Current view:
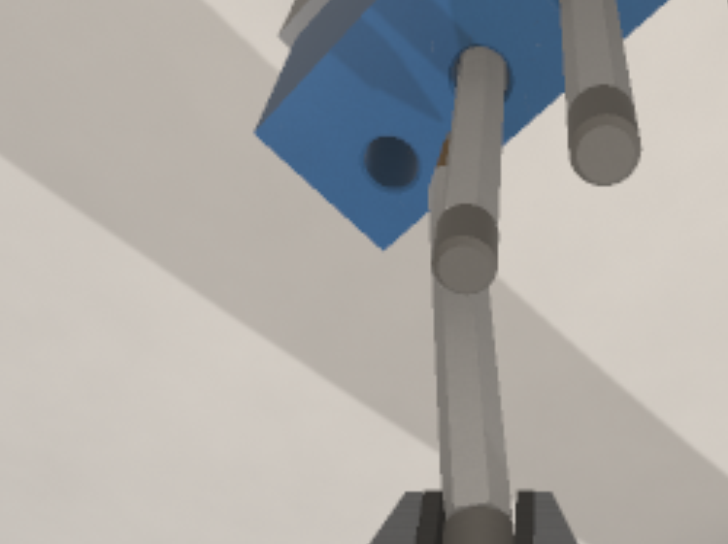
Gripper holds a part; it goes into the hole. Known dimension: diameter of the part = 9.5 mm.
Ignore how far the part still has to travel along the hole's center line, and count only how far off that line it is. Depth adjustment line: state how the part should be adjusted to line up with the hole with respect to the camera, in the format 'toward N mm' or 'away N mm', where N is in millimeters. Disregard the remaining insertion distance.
away 10.6 mm
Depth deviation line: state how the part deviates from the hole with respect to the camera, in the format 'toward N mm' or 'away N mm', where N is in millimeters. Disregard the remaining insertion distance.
toward 10.6 mm
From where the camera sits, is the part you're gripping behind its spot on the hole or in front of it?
In front
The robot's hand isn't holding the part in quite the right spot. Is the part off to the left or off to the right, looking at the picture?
It's off to the right.
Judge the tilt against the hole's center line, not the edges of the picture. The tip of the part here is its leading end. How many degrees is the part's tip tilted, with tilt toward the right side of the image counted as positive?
-6°
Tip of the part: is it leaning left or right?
Left.
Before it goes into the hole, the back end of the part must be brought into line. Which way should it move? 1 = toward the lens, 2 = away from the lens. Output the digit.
1
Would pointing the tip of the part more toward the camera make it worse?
Yes
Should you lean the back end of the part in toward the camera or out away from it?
toward
